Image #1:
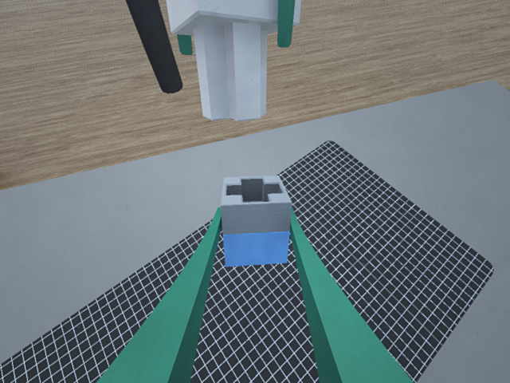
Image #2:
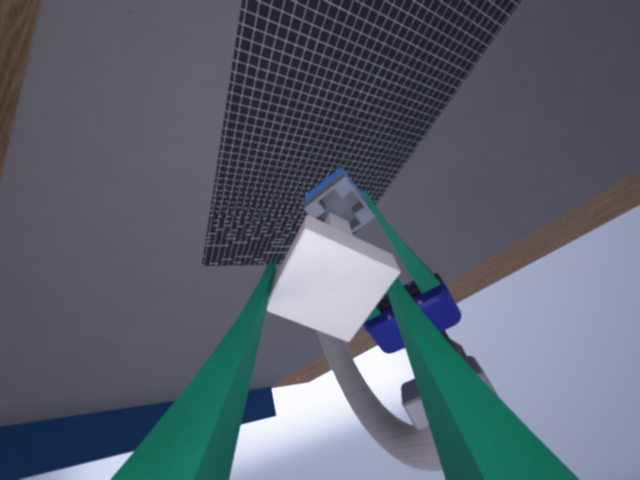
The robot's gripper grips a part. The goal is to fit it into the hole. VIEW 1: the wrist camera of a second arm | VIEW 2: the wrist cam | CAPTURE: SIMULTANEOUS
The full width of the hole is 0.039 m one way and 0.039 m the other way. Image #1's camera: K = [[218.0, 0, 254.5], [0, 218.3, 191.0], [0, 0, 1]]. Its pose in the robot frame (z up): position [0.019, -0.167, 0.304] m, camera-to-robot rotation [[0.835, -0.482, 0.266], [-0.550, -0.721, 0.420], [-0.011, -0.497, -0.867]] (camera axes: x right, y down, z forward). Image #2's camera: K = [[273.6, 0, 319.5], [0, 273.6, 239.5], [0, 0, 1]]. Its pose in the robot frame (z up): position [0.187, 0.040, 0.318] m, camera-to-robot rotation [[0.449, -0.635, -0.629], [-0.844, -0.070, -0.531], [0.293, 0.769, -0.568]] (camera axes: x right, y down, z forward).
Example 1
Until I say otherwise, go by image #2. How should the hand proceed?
Twist the part 25.2 degrees clockwise, as seen from its rear end. Shift the part 12.4 mm right and 1.3 mm closer to the camera. Then push it straight in.
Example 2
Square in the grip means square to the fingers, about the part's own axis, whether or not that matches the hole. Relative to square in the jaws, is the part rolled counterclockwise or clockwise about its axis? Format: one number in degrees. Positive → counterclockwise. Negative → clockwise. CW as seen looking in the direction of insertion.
-29.2
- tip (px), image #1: (235, 116)
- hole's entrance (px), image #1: (253, 188)
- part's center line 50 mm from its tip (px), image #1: (230, 16)
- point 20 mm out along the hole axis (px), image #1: (253, 161)
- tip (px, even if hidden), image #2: (326, 238)
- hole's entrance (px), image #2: (339, 212)
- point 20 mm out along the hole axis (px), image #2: (341, 220)
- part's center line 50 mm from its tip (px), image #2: (328, 276)
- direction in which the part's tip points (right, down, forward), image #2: [0.00, -0.43, 0.90]
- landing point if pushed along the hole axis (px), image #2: (325, 216)
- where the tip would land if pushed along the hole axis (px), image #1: (237, 185)
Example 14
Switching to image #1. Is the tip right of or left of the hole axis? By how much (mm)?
left, 11.6 mm
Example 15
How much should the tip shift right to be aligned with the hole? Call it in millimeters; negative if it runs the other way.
+11.6
